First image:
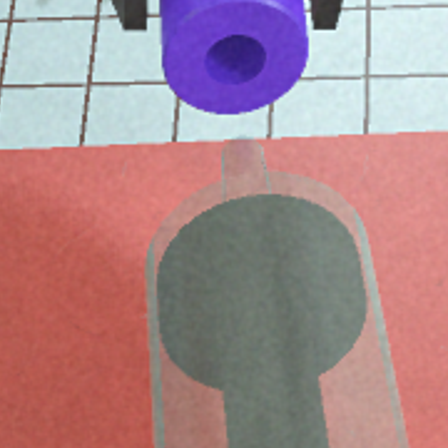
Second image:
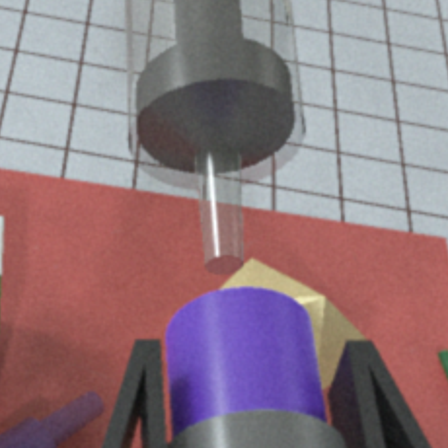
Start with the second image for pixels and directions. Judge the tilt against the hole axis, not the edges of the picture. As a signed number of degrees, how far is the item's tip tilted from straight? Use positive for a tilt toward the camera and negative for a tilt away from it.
-10°
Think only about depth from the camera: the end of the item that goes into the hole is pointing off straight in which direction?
Away from the camera
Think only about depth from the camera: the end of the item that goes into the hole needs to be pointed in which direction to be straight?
Toward the camera
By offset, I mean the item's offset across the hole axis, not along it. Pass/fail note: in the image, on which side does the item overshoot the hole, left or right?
Left
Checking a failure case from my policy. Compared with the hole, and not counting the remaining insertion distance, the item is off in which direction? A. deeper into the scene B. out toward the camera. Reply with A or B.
A
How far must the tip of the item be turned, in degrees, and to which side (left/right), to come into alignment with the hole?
2 degrees, right
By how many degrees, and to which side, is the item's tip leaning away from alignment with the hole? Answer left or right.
2 degrees, left
